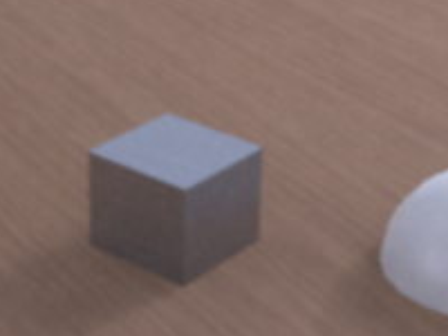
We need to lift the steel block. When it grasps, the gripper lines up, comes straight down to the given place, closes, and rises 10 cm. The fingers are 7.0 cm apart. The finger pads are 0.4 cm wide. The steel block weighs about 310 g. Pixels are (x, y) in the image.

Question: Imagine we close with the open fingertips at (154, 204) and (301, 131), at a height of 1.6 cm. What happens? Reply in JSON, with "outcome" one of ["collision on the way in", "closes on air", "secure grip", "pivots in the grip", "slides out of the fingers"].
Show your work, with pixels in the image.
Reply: Way in: a finger hits the steel block at (158, 159).
Answer: {"outcome": "collision on the way in"}
